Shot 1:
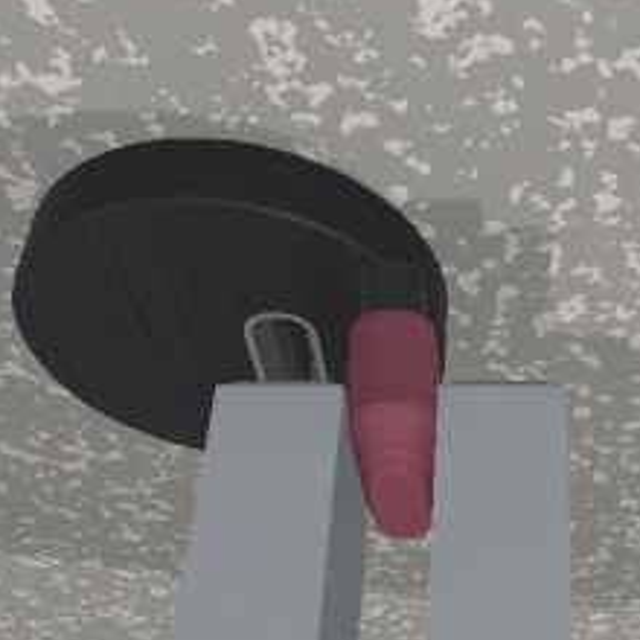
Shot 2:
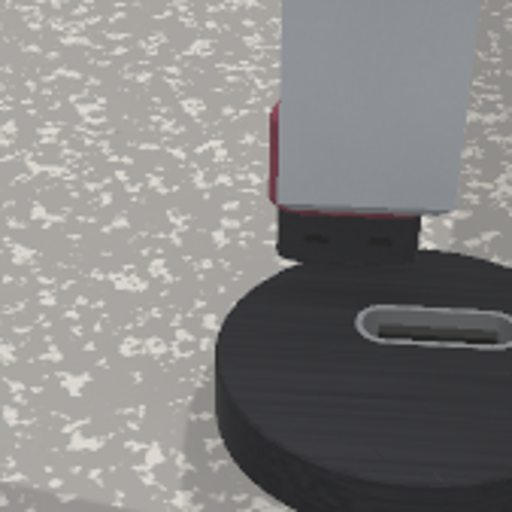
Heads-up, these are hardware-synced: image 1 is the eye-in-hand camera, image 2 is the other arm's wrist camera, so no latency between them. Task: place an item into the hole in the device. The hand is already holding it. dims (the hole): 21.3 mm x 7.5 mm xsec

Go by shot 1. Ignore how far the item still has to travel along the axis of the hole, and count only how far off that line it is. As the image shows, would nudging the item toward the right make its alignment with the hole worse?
Yes

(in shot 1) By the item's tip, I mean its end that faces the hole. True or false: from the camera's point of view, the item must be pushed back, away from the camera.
True

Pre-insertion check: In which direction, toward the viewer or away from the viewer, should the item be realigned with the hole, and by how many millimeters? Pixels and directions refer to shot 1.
Away from the viewer, 15.9 mm

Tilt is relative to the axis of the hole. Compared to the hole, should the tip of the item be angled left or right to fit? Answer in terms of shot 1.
Right.

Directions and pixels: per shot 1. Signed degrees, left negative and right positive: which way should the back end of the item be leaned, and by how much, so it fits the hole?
-4°

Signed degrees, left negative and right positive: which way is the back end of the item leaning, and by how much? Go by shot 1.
+4°
